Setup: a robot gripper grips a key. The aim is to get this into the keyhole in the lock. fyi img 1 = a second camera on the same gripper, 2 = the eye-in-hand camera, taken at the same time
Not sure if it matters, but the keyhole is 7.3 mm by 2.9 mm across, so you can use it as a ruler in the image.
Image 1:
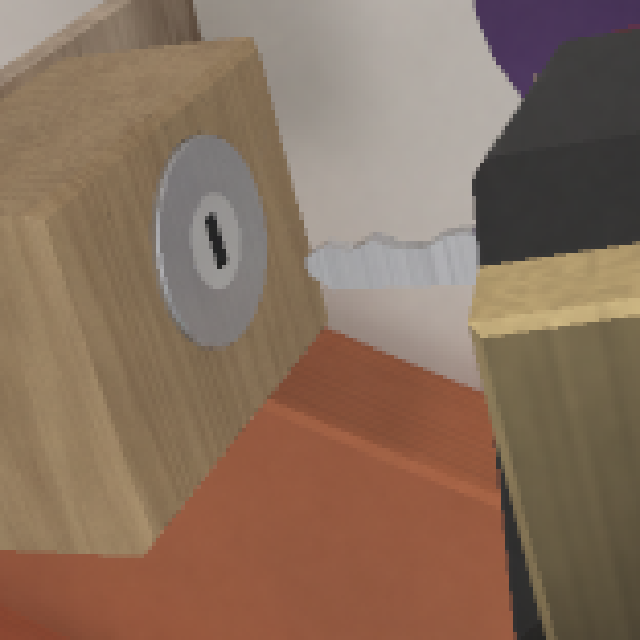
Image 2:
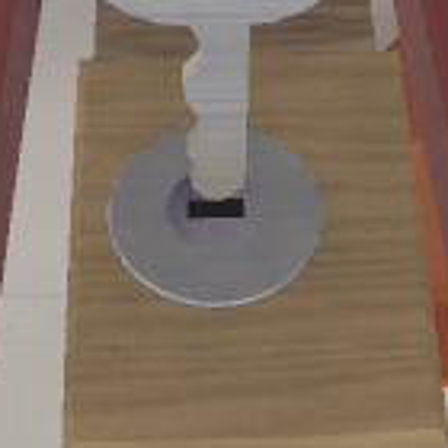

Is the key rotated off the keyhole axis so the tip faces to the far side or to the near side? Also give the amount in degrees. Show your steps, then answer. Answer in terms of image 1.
Tip at (309, 262)
20 mm back along its center line: (462, 255)
If it were straight, that would be at (460, 254)
The difference has a component of 2.5 px to the far side
At about 3.19 px/mm, that's 2.5 / 3.19 = 0.8 mm
Its tail end leans asin(0.8 / 20) = 2° that way, so its tip points to the near side
So: 2° to the near side

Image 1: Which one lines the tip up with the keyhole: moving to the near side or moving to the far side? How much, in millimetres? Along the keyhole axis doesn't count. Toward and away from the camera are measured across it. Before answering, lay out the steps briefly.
Image 1: tip at (309, 262), keyhole at (216, 240)
Image 2: tip at (215, 191), keyhole at (215, 208)
Let g be the gap along the axis, d the offset away from image 1's camera, and s the offset downward in image 1
s ≈ 3.4 mm
In image 1 it looks 11.3 mm out along the axis: 0.86 g + 0.51 d = 11.3
In image 2 it looks 2.0 mm out along the axis: 0.51 g + 0.78 d - 0.36 s = 2.0
Solving: g = 17.5 mm, d = -7.3 mm
So: 7.3 mm to the far side
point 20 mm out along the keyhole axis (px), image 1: (352, 232)
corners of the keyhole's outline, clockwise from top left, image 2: (187, 200), (243, 198), (244, 217), (187, 218)
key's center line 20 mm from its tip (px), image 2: (214, 85)
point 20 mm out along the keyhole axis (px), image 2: (212, 121)
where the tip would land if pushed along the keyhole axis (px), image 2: (218, 262)
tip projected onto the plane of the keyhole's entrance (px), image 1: (188, 269)
